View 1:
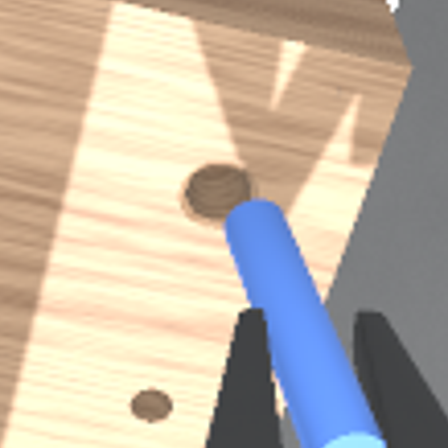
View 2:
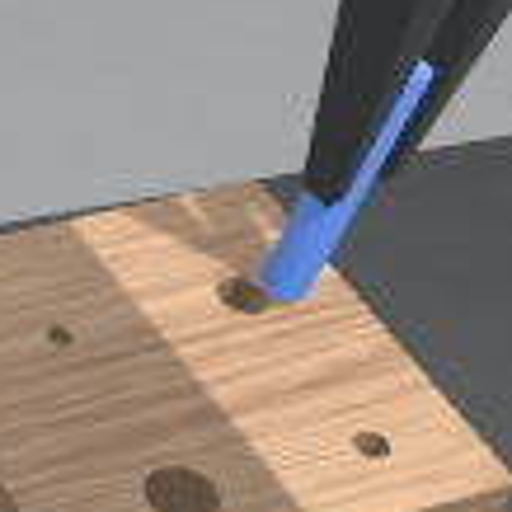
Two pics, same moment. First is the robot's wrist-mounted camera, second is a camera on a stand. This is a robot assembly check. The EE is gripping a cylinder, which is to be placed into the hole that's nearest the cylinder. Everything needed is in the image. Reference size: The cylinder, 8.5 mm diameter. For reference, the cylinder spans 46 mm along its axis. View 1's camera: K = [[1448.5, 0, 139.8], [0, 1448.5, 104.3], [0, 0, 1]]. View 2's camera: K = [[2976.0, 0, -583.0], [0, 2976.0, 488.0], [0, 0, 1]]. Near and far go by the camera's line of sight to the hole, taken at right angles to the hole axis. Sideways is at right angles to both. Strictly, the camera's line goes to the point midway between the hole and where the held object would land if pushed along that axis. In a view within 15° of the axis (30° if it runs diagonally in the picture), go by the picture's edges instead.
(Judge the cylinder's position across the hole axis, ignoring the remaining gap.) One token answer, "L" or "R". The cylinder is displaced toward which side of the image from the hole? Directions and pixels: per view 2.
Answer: R
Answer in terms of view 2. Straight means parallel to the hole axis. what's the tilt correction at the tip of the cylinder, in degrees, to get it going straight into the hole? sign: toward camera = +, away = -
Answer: -7.8°
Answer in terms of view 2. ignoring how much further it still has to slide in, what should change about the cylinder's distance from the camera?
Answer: make it closer
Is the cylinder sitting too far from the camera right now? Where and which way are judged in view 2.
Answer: Yes
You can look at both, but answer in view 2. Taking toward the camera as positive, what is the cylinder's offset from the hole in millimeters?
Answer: -2.8 mm
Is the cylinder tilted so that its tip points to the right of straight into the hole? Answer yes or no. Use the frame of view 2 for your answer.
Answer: no
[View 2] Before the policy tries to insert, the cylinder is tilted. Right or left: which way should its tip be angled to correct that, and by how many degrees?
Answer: Right, 4.5 degrees
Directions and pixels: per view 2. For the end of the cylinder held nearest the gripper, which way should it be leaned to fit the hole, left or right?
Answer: left
